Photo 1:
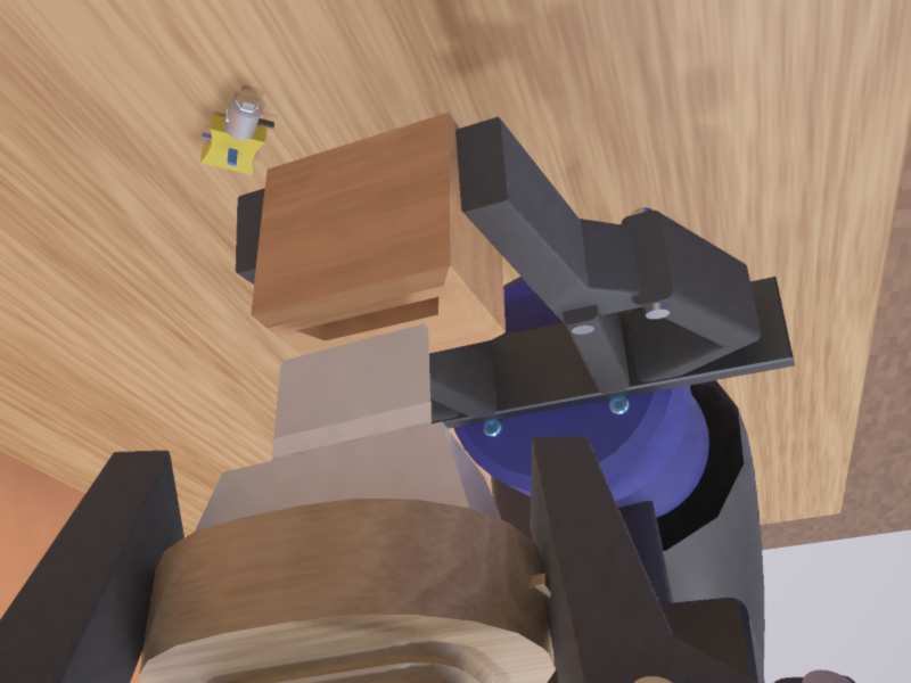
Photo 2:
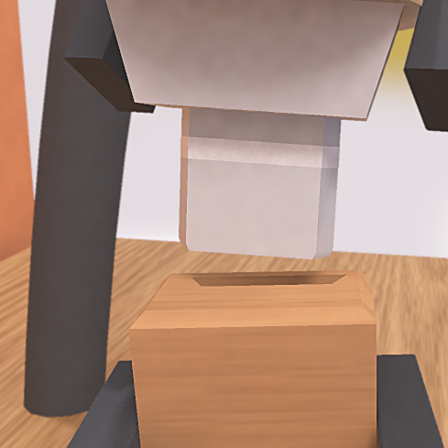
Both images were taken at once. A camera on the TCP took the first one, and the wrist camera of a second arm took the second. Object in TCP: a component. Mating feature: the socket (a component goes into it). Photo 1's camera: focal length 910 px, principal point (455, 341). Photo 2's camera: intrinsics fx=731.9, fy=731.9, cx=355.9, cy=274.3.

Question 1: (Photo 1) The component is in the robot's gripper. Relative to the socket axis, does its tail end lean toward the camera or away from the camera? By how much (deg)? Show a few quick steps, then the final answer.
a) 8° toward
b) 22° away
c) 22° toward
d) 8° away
Leading end at (359, 350)
30 mm back along its center line: (354, 529)
If it were straight, that would be at (350, 539)
The difference has a component of 8.4 px toward the camera
At about 2.08 px/mm, that's 8.4 / 2.08 = 4.0 mm
Its tail end leans asin(4.0 / 30) = 8° that way, so its leading end points away from the camera
Answer: a

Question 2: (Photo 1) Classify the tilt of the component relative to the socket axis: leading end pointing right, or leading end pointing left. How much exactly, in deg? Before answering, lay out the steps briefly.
Leading end at (359, 350)
30 mm back along its center line: (354, 529)
If it were straight, that would be at (350, 539)
The difference has a component of 3.6 px right
At about 7.29 px/mm, that's 3.6 / 7.29 = 0.5 mm
Its tail end leans asin(0.5 / 30) = 1° that way, so its leading end points left
Answer: Left, 1°

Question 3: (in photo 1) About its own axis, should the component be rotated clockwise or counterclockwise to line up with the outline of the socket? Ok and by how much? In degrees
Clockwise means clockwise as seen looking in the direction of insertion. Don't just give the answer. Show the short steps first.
Across its leading end, its midline runs from (294, 366) to (427, 332)
Matched to the socket, that would run from (296, 368) to (425, 330)
So it's rolled about 3° clockwise
Answer: Counterclockwise, 3°

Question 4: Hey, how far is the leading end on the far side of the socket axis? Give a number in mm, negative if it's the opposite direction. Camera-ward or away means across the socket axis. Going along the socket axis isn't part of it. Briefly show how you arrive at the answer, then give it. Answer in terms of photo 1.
Photo 1: leading end at (359, 350), socket at (372, 321)
Photo 2: leading end at (253, 252), socket at (268, 280)
Let g be the gap along the axis, d the offset away from photo 1's camera, and s the offset to the right in photo 1
s ≈ -1.9 mm
In photo 1 it looks 4.5 mm out along the axis: 0.87 g + 0.49 d = 4.5
In photo 2 it looks 4.5 mm out along the axis: 0.96 g - 0.24 d - 0.17 s = 4.5
Solving: g = 4.6 mm, d = 1.0 mm
Answer: +1.0

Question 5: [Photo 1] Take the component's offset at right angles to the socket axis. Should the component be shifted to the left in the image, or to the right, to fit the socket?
It should be shifted to the right.

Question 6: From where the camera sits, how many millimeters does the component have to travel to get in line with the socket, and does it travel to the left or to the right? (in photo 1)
1.9 mm, to the right
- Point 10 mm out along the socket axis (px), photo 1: (370, 378)
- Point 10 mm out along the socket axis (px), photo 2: (265, 219)
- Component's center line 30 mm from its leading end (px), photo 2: (261, 56)
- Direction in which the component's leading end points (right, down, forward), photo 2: [-0.07, 0.98, 0.18]
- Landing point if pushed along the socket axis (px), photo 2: (254, 280)
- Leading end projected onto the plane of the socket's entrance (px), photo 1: (360, 324)
